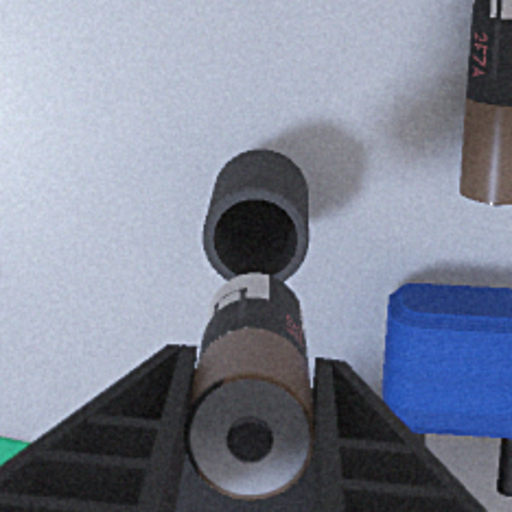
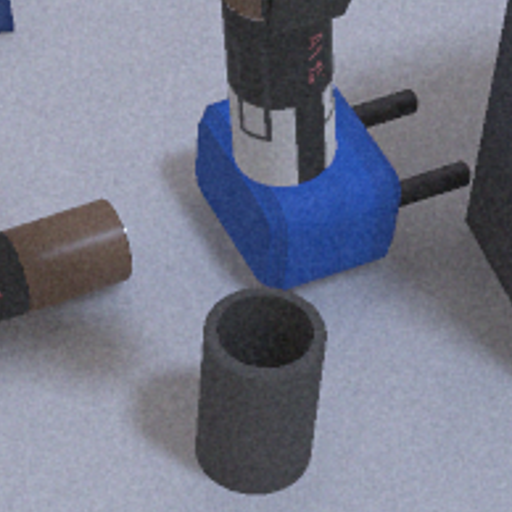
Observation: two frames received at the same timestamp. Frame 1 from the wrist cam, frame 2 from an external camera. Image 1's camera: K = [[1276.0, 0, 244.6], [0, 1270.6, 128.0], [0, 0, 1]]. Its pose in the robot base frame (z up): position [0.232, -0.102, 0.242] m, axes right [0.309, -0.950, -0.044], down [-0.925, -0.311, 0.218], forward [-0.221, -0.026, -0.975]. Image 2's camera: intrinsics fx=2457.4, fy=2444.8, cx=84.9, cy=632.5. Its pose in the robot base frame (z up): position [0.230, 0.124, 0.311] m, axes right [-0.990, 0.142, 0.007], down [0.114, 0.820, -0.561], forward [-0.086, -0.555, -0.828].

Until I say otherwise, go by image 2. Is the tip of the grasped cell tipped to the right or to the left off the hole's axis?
right

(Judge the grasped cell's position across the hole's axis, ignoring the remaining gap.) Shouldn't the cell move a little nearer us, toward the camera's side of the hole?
Yes

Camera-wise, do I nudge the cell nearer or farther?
nearer
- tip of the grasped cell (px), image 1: (255, 320)
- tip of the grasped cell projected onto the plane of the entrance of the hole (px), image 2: (266, 323)
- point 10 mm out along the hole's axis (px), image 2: (269, 286)

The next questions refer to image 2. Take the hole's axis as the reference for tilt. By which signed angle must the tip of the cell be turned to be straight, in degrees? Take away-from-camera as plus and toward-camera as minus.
-2°

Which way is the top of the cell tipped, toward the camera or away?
toward
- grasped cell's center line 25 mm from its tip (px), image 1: (252, 370)
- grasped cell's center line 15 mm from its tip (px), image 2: (280, 72)
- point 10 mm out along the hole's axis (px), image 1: (253, 257)
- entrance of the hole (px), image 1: (255, 239)
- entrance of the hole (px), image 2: (265, 331)
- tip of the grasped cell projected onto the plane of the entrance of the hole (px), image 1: (262, 244)
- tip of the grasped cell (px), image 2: (284, 150)
